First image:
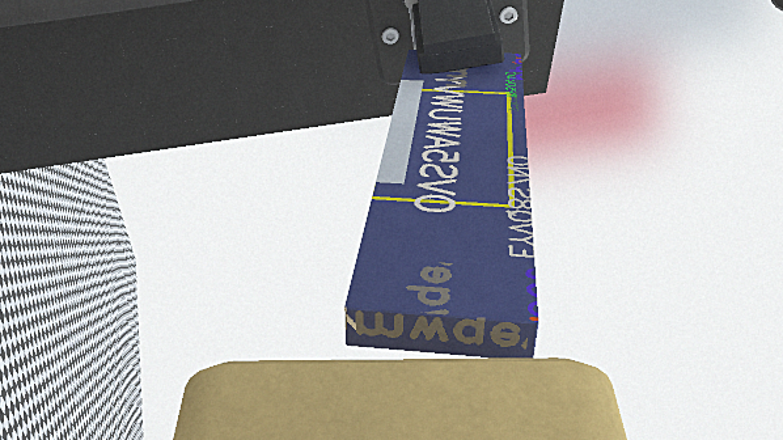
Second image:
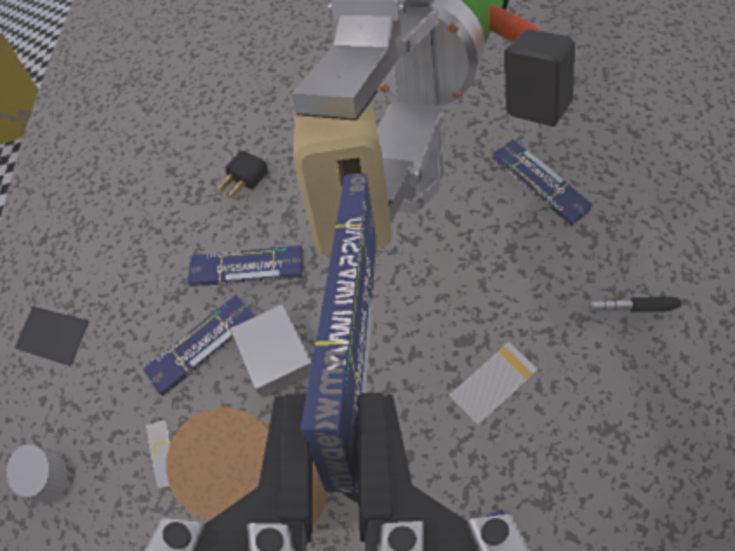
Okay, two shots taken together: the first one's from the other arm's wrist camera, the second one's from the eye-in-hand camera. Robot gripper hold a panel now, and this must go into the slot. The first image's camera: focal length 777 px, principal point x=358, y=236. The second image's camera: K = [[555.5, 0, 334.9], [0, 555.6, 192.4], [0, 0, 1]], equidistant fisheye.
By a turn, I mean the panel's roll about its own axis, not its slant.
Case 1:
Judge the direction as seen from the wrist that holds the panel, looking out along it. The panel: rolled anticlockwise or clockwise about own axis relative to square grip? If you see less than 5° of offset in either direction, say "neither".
anticlockwise

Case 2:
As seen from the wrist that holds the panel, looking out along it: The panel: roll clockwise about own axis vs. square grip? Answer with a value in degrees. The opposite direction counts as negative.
-9.0

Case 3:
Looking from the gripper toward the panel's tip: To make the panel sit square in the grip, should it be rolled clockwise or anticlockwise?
clockwise
